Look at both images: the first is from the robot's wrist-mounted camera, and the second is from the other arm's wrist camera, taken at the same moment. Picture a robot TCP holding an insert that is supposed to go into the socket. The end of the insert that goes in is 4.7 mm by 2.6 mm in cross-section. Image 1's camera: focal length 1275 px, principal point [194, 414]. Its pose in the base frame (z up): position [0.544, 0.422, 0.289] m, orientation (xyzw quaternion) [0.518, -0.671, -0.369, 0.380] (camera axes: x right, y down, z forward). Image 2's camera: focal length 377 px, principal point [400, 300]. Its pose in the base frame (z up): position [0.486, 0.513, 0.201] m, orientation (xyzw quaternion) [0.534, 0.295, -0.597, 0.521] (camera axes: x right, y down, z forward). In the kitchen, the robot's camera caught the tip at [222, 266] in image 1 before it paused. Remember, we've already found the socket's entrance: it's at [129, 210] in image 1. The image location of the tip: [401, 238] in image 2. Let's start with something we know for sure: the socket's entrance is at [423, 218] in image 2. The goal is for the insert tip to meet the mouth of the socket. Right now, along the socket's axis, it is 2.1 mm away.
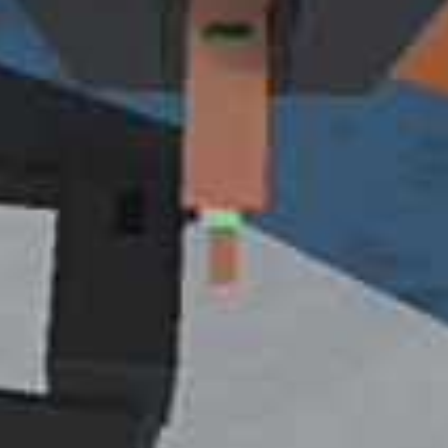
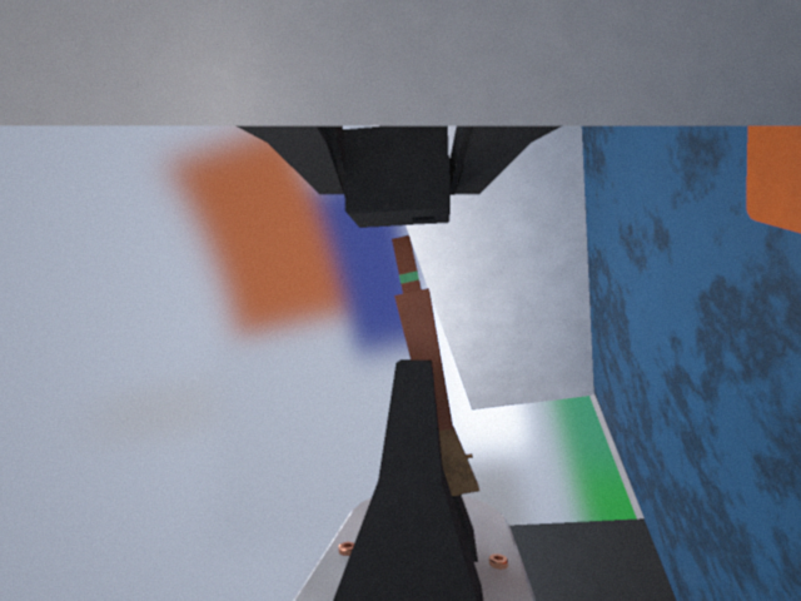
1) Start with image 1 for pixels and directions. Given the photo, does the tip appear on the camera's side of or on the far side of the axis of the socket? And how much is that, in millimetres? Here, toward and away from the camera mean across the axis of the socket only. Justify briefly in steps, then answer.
Image 1: tip at [222, 266], socket at [129, 210]
Image 2: tip at [401, 238], socket at [423, 218]
Let g be the gap along the axis, d the offset away from image 1's camera, and s the offset to the right in image 1
s ≈ 9.8 mm
In image 1 it looks -4.8 mm out along the axis: 0.44 g + 0.89 d - 0.08 s = -4.8
In image 2 it looks 4.8 mm out along the axis: 0.96 g + 0.01 d + 0.28 s = 4.8
Solving: g = 2.2 mm, d = -5.6 mm
So: camera's side, 5.6 mm
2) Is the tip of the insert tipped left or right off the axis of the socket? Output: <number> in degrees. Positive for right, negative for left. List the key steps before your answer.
Tip at [222, 266]
30 mm back along its center line: [227, 42]
If it were straight, that would be at [259, 104]
The difference has a component of 38.9 px left
At about 13.19 px/mm, that's 38.9 / 13.19 = 2.9 mm
Its back end leans asin(2.9 / 30) = 6° that way, so its tip points right
So: +6
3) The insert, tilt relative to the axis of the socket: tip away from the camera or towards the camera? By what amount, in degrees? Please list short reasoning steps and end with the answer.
Tip at [222, 266]
30 mm back along its center line: [227, 42]
If it were straight, that would be at [259, 104]
The difference has a component of 61.6 px away from the camera
At about 11.39 px/mm, that's 61.6 / 11.39 = 5.4 mm
Its back end leans asin(5.4 / 30) = 10° that way, so its tip points towards the camera
So: towards, 10°
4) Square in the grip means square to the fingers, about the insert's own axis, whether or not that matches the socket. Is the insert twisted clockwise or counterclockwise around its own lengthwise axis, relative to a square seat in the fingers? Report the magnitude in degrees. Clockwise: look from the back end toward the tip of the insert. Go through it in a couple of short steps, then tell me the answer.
Across its tip, its midline runs from [208, 265] to [235, 266]
Square in the fingers, that would run from [208, 265] to [235, 266]
So it's rolled about 0°
So: 0°
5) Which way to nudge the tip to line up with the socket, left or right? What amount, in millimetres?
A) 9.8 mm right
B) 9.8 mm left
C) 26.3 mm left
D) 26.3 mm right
B
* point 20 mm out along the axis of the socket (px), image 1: [135, 105]
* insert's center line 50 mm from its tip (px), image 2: [443, 437]
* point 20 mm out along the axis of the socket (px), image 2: [425, 304]
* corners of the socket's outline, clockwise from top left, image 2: [411, 217], [434, 215], [434, 219], [412, 220]
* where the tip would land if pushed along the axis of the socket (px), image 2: [400, 230]
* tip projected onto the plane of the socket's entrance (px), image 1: [220, 274]
